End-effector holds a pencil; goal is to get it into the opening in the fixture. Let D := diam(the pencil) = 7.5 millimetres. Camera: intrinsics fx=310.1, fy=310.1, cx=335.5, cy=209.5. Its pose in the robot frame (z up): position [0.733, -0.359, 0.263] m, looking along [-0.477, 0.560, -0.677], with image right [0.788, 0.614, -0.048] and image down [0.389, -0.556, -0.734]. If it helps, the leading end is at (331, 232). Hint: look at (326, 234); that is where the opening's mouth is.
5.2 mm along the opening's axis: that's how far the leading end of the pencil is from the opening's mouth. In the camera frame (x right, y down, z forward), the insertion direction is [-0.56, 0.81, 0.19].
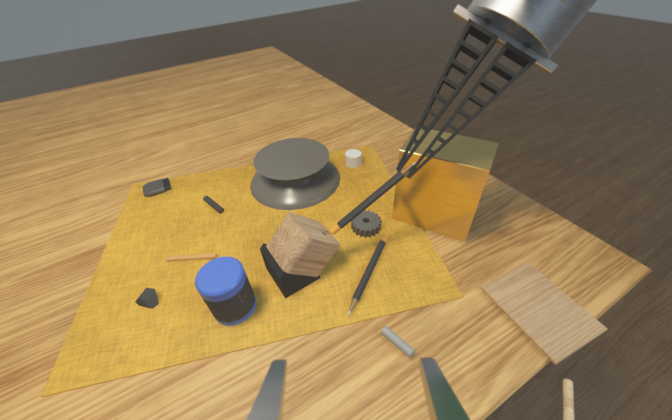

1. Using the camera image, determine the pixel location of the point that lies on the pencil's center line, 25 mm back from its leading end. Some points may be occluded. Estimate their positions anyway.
(350, 216)
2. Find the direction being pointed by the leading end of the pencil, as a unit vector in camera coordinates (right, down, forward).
[-0.75, 0.63, 0.22]
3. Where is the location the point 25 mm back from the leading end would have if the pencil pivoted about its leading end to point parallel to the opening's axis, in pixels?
(345, 211)
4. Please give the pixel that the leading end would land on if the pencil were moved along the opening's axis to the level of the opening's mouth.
(328, 236)
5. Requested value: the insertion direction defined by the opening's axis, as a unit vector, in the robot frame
[-0.22, -0.68, -0.70]
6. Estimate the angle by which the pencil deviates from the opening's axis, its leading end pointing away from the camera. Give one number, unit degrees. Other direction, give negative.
+2
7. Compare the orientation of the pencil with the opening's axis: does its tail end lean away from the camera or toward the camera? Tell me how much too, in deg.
toward, 2 deg
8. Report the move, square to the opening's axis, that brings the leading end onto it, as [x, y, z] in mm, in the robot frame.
[-2.4, -0.5, 1.3]
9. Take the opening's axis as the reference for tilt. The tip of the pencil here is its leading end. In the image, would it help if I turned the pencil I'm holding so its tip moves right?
Yes
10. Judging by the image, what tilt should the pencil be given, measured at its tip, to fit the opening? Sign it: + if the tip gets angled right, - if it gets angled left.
15°
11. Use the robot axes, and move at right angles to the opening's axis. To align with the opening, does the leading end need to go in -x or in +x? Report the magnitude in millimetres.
-x, 2.4 mm
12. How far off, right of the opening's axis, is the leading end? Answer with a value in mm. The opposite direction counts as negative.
+2.7
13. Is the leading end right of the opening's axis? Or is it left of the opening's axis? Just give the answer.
right
